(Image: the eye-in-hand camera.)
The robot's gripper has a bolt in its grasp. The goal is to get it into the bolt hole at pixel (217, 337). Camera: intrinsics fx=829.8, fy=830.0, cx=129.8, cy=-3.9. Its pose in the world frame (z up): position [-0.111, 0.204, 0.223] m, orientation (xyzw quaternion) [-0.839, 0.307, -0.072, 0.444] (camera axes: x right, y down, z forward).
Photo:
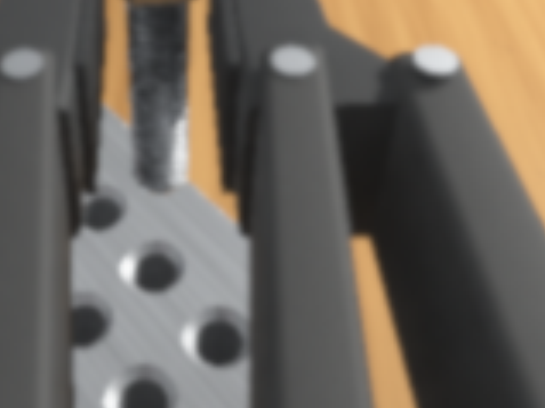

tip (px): [159, 174]
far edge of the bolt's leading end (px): [156, 154]
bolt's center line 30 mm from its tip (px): [158, 41]
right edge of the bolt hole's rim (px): [242, 333]
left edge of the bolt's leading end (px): [132, 176]
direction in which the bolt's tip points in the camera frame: [0.03, 0.81, 0.58]
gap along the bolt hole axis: 45.4 mm
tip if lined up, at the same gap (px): [194, 192]
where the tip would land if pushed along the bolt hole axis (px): [187, 317]
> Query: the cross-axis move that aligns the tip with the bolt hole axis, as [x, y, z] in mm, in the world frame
[1.9, -7.4, 0.0]
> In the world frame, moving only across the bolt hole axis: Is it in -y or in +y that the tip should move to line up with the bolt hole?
-y
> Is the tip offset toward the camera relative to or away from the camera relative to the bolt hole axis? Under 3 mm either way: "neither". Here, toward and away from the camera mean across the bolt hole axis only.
away
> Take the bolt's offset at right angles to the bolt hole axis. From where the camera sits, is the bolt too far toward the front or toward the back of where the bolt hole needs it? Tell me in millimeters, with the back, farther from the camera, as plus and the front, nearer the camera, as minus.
+5.4 mm
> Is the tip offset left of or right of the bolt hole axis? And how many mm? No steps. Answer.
left, 5.3 mm
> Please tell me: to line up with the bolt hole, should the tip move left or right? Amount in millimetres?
right, 5.3 mm
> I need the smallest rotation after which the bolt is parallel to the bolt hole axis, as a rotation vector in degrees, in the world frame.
[-3, -6, 0]
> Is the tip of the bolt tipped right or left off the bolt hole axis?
left
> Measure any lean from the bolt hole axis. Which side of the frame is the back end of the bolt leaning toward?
Right
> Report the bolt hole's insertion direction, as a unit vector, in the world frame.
[0.00, 0.00, -1.00]
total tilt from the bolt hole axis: 7°
